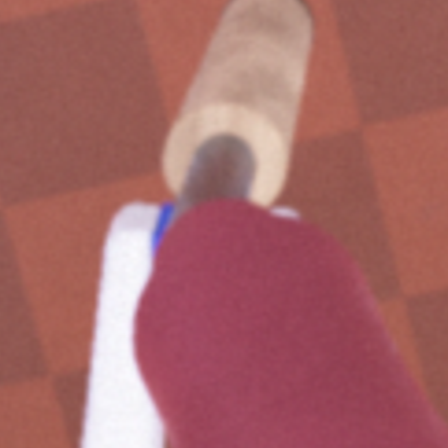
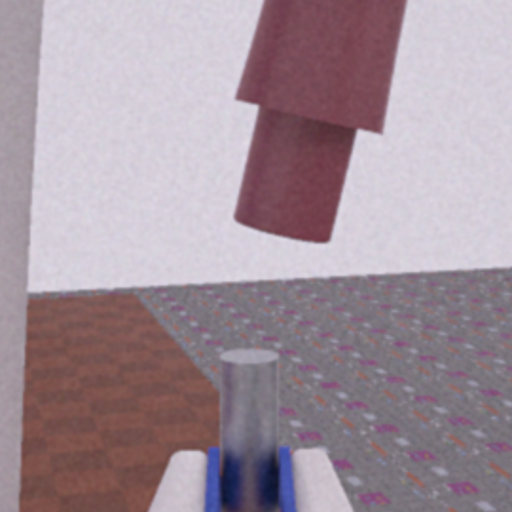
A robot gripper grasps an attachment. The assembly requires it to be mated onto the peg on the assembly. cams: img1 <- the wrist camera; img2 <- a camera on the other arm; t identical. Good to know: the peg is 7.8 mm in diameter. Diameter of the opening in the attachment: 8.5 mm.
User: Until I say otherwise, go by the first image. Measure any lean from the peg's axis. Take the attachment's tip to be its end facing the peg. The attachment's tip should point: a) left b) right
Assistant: b
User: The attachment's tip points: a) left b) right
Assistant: a
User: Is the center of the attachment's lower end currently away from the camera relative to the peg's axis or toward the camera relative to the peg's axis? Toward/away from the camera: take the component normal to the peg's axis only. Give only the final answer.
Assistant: toward
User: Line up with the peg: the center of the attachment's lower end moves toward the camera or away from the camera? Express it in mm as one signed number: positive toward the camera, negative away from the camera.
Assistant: -6.4
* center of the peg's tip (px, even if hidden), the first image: (192, 267)
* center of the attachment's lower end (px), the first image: (225, 268)
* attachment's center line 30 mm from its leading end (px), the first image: (284, 394)
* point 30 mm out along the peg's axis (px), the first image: (157, 379)
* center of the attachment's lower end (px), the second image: (281, 230)
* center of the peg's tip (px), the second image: (249, 356)
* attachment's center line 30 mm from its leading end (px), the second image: (333, 11)
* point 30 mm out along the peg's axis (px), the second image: (248, 127)
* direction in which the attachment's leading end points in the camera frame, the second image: [-0.23, 0.97, 0.12]
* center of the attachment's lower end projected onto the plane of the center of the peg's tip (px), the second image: (281, 345)
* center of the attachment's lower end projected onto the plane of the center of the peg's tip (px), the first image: (238, 217)
